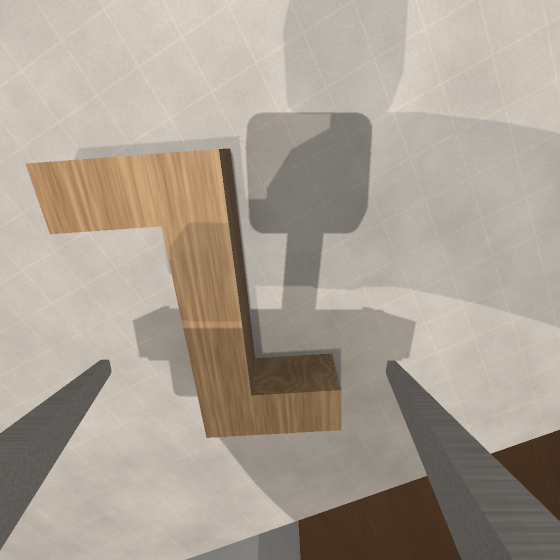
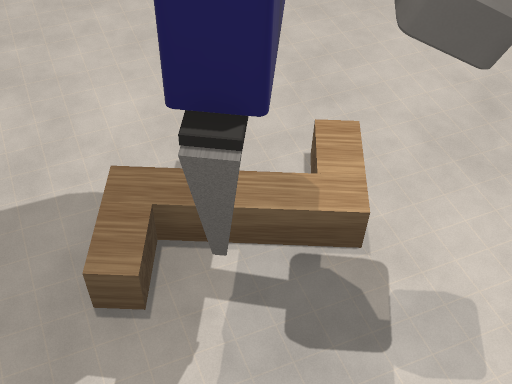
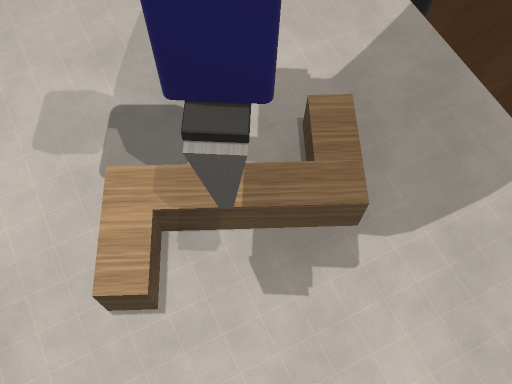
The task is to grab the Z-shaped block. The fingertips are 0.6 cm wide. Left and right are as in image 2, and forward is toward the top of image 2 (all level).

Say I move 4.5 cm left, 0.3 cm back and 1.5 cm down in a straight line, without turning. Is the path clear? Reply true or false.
true
